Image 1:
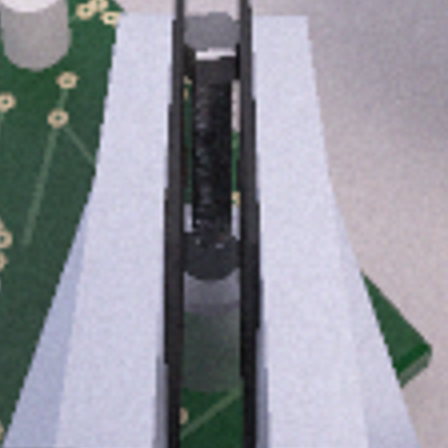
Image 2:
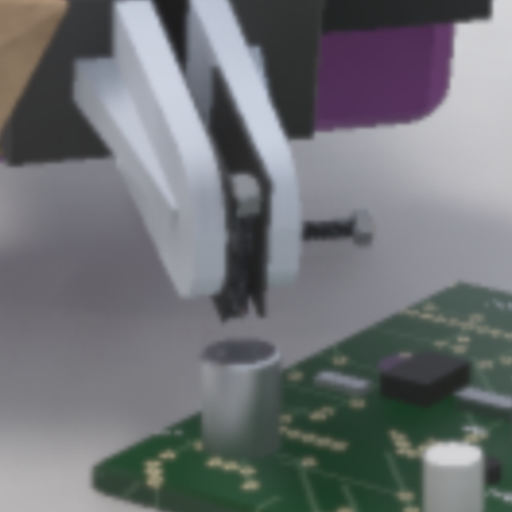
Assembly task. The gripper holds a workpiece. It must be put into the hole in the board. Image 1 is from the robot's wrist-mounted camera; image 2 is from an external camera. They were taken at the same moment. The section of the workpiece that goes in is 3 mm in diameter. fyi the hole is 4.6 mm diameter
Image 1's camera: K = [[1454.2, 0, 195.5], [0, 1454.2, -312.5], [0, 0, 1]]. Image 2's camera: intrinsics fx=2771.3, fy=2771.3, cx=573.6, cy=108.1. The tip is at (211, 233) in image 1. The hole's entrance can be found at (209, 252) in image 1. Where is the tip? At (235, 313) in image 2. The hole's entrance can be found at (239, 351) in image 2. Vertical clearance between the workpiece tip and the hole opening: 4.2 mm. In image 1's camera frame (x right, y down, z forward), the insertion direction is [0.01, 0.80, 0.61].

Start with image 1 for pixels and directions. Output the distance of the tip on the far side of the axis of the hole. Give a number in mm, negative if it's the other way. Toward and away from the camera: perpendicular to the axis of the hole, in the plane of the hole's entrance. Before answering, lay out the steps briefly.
Image 1: tip at (211, 233), hole at (209, 252)
Image 2: tip at (235, 313), hole at (239, 351)
Let g be the gap along the axis, d the offset away from image 1's camera, and s the offset to the right in image 1
s ≈ 0.2 mm
In image 1 it looks 1.2 mm out along the axis: 0.52 g + 0.85 d = 1.2
In image 2 it looks 4.3 mm out along the axis: 0.93 g - 0.35 d - 0.09 s = 4.3
Solving: g = 4.2 mm, d = -1.2 mm
Final answer: -1.2
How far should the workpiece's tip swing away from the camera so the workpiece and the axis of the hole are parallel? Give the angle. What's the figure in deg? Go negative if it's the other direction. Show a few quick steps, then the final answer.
Tip at (211, 233)
10 mm back along its center line: (211, 118)
If it were straight, that would be at (212, 147)
The difference has a component of 32.2 px further from the camera
At about 12.74 px/mm, that's 32.2 / 12.74 = 2.5 mm
Its top leans asin(2.5 / 10) = 14° that way, so its tip points nearer to the camera
Final answer: 14
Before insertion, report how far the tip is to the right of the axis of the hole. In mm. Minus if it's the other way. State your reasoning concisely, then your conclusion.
Tip at (211, 233), hole at (209, 252)
Gap along the axis ≈ 4.2 mm
Pushed straight in, it lands at (211, 267)
Its miss has a component of 2.5 px to the right
Scale that way ≈ 13.85 px/mm
Offset = 2.5 / 13.85 = 0.2 mm
Final answer: 0.2
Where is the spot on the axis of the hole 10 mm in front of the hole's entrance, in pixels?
(209, 170)
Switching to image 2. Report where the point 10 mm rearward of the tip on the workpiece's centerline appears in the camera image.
(239, 239)
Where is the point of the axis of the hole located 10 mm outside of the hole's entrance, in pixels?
(238, 268)
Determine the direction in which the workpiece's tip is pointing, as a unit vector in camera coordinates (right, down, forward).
[-0.11, 0.86, 0.50]
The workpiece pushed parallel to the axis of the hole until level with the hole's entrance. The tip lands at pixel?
(235, 348)
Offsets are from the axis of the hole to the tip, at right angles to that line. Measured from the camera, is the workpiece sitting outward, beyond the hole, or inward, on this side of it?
Outward
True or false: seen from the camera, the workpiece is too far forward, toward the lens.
False
